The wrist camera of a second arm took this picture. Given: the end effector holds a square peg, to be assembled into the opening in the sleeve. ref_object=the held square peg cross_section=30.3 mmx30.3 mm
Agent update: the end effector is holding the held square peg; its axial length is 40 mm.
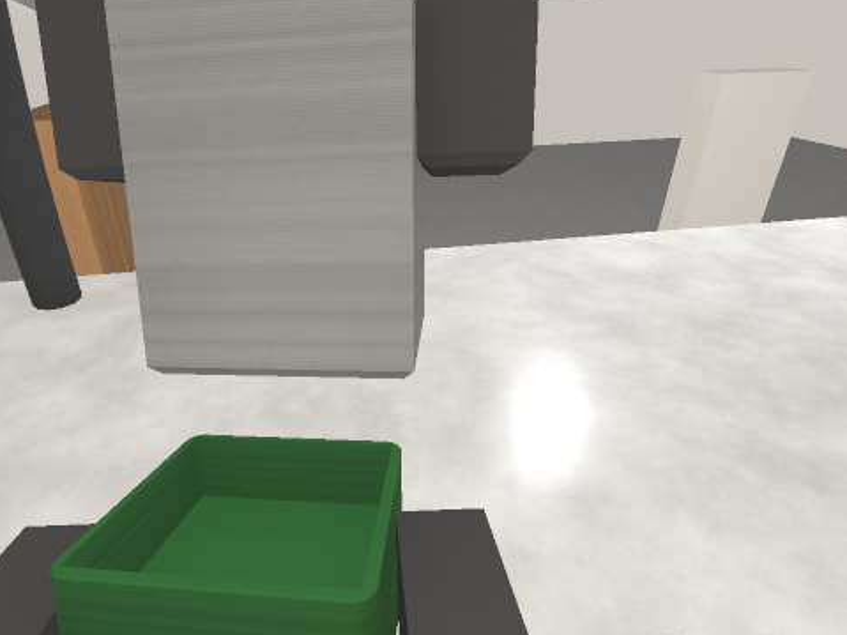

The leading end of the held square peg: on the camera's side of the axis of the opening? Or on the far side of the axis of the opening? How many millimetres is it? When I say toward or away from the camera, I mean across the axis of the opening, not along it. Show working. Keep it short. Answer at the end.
Leading end at (309, 344), opening at (257, 493)
Gap along the axis ≈ 19.0 mm
Pushed straight in, it lands at (316, 471)
Its miss has a component of 15.7 px away from the camera
Scale that way ≈ 3.54 px/mm
Offset = 15.7 / 3.54 = 4.4 mm
=> 4.4 mm to the far side
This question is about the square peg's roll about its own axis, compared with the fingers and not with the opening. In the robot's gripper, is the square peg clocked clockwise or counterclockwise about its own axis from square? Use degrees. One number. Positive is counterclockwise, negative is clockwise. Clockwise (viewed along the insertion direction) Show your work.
Across its leading end, its midline runs from (213, 343) to (411, 346)
Square in the fingers, that would run from (213, 343) to (411, 346)
So it's rolled about 0°
=> 0
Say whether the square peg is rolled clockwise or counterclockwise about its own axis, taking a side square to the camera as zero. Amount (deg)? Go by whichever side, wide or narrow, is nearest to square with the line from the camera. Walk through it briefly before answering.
Across its leading end, its midline runs from (213, 343) to (411, 346)
Square to the camera, that would run from (205, 350) to (409, 339)
So it's rolled about 15° clockwise
=> 15° clockwise
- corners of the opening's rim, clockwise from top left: (59, 566), (196, 437), (392, 444), (361, 589)
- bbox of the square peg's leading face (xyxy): [163, 322, 416, 379]
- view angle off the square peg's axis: 76°
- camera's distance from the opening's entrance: 7.6 cm
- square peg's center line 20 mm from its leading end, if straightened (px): (302, 195)
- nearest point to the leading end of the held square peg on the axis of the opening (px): (247, 357)
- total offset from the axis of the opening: 9.3 mm
